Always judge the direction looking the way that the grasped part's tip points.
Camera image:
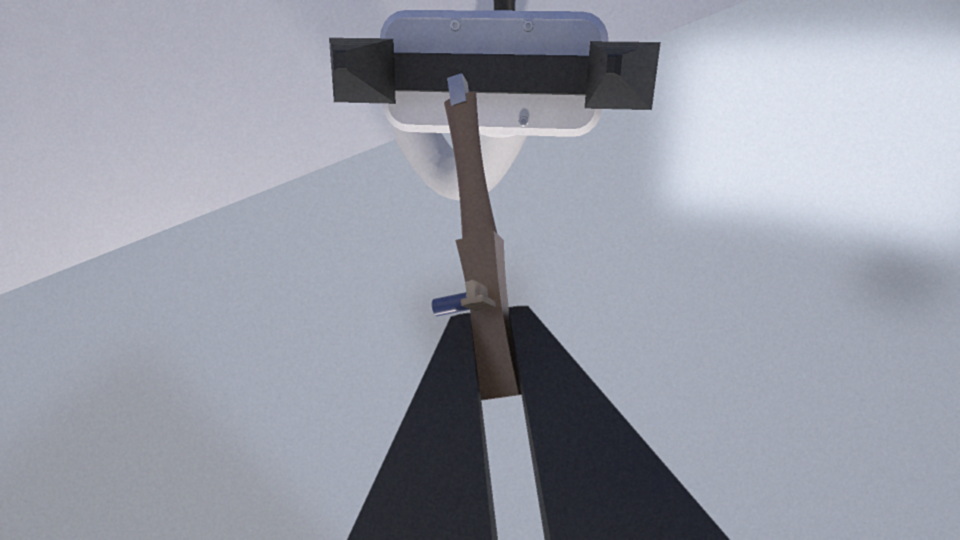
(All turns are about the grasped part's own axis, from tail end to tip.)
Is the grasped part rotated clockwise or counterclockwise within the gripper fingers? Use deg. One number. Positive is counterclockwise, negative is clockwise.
16
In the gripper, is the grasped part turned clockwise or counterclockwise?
Counterclockwise
